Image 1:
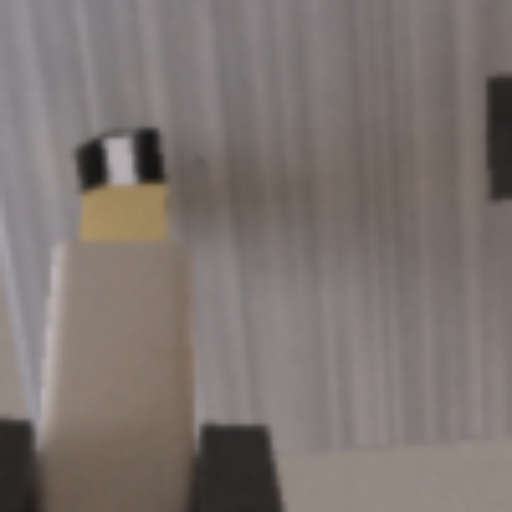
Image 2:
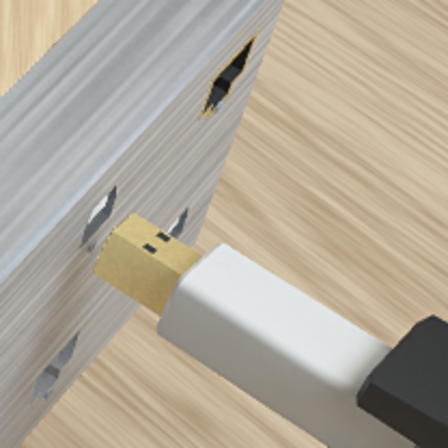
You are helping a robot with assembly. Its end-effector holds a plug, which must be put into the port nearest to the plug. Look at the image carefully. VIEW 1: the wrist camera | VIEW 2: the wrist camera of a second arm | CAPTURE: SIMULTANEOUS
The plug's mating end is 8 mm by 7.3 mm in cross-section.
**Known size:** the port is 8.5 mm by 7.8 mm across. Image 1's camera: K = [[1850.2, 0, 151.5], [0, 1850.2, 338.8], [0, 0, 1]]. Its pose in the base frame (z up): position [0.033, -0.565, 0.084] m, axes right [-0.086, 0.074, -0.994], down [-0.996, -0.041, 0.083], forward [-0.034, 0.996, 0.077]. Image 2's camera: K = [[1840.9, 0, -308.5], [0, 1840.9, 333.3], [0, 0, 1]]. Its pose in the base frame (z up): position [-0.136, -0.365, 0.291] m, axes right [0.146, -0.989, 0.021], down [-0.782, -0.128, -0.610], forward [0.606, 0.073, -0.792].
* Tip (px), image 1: (123, 220)
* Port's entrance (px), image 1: (121, 173)
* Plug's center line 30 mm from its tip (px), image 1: (117, 437)
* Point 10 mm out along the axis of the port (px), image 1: (117, 229)
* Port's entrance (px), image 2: (99, 215)
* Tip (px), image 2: (114, 239)
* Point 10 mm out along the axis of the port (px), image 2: (161, 250)
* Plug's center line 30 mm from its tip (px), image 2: (301, 360)
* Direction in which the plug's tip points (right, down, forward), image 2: [-0.73, -0.55, 0.39]
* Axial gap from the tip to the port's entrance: 0.40 cm
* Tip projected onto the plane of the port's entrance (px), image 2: (90, 225)
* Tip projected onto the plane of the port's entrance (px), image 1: (125, 198)
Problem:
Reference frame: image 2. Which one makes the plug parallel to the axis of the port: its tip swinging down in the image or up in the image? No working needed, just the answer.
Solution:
Down
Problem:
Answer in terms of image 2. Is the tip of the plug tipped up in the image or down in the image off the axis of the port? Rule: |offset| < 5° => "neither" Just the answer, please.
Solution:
neither
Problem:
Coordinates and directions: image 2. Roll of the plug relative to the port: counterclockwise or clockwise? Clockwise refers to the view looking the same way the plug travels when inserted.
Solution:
Clockwise
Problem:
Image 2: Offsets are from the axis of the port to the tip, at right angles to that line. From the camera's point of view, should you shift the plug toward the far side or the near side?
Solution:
The far side
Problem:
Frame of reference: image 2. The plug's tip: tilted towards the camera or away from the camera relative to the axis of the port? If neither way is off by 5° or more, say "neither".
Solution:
neither
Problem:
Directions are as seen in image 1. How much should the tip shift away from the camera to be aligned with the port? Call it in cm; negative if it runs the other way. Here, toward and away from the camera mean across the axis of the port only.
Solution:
-0.25
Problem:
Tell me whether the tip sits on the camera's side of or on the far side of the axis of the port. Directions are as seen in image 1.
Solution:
Far side
